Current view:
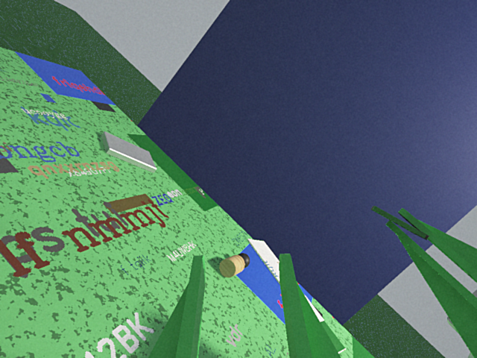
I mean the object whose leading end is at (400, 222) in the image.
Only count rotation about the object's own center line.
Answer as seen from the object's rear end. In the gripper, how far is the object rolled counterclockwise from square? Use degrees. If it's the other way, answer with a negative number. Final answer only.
-13
